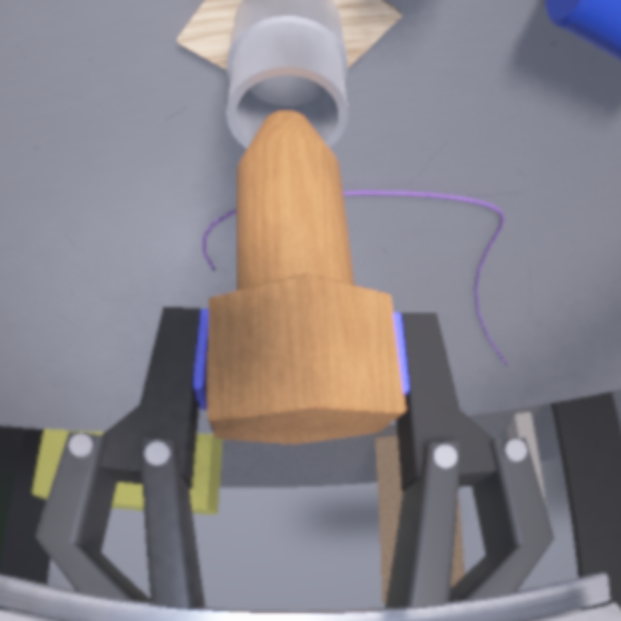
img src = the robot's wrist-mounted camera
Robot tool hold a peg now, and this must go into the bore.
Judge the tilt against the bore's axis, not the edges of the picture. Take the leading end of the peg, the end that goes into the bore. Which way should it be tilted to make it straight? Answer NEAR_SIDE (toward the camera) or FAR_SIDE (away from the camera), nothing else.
FAR_SIDE

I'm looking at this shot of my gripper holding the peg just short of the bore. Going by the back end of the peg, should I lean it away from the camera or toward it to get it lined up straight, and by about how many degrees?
Toward the camera, 8°

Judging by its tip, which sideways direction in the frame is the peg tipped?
Left

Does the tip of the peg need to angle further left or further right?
Further right

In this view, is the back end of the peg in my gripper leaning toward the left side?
No

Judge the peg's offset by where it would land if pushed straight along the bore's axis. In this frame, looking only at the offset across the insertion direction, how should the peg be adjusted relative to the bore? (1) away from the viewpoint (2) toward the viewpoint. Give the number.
2
